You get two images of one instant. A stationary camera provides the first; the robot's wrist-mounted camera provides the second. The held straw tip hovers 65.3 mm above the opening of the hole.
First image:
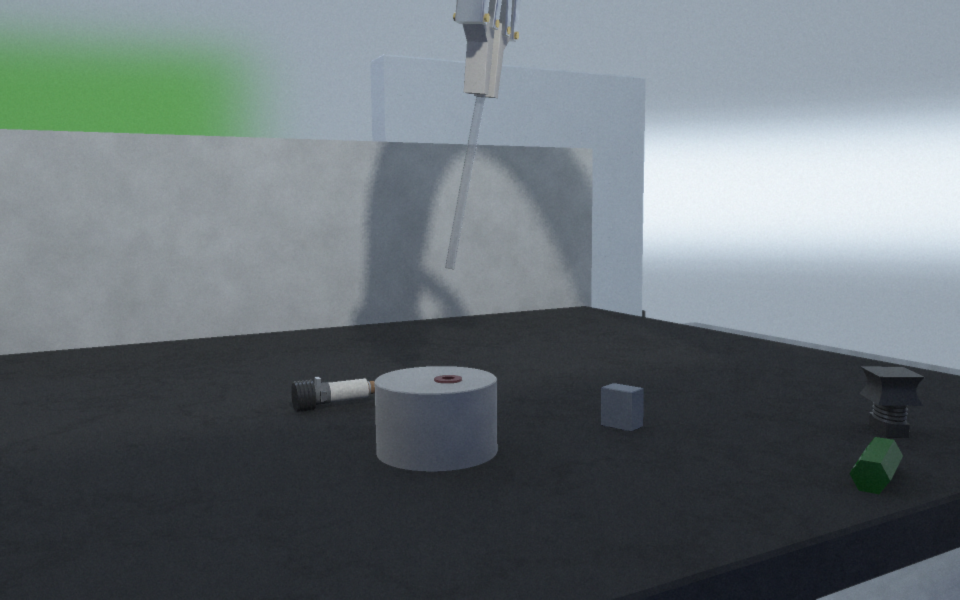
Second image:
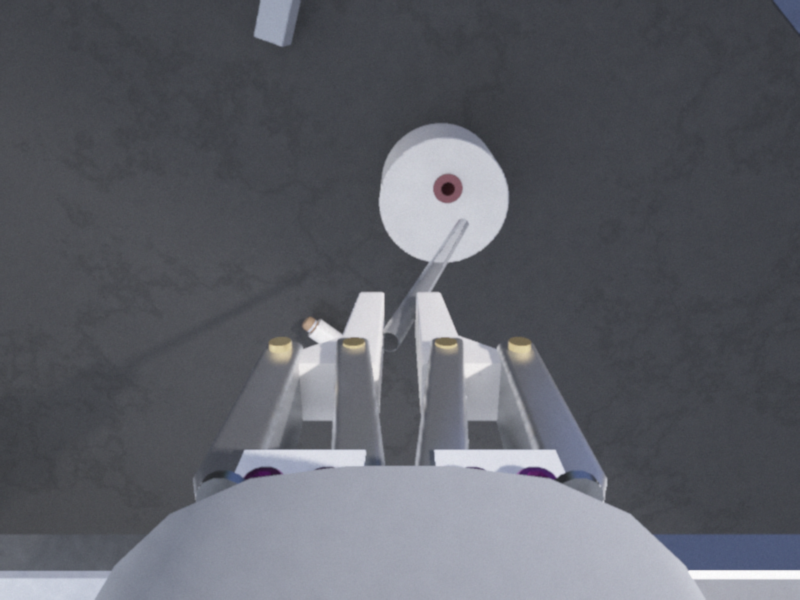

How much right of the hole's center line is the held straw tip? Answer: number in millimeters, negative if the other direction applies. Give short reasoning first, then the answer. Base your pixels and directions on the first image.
Tip at (449, 268), hole at (448, 377)
Gap along the axis ≈ 65.3 mm
Pushed straight in, it lands at (451, 378)
Its miss has a component of 2.8 px right
Scale that way ≈ 1.69 px/mm
Offset = 2.8 / 1.69 = 1.7 mm
Final answer: 1.7

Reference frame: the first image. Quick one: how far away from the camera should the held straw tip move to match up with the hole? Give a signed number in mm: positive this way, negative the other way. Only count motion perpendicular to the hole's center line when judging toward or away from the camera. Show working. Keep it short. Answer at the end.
The first image: tip at (449, 268), hole at (448, 377)
The second image: tip at (462, 224), hole at (447, 189)
Let g be the gap along the axis, d the offset away from the first image's camera, and s the offset to the right in the first image
s ≈ 1.7 mm
In the first image it looks 63.2 mm out along the axis: 0.98 g + 0.22 d = 63.2
In the second image it looks 2.1 mm across the axis (right is positive): -0.99 d - 0.13 s = 2.1
Solving: g = 65.0 mm, d = -2.3 mm
Final answer: 2.3

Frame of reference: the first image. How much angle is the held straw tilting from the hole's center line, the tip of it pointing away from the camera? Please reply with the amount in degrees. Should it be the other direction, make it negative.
-11

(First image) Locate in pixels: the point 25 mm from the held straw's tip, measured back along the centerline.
(457, 226)

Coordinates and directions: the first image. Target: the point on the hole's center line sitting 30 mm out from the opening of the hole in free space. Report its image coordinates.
(447, 327)

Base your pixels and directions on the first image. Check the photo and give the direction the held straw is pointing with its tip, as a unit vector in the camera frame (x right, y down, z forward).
[-0.18, 0.98, -0.07]

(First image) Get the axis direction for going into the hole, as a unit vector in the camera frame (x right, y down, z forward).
[0.01, 0.99, 0.12]

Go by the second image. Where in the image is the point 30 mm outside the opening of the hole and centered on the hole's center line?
(452, 205)

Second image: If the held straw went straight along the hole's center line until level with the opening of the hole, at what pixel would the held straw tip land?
(450, 184)

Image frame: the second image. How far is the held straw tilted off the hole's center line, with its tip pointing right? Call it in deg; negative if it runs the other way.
12

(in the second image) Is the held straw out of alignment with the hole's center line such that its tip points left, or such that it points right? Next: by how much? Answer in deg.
12° right
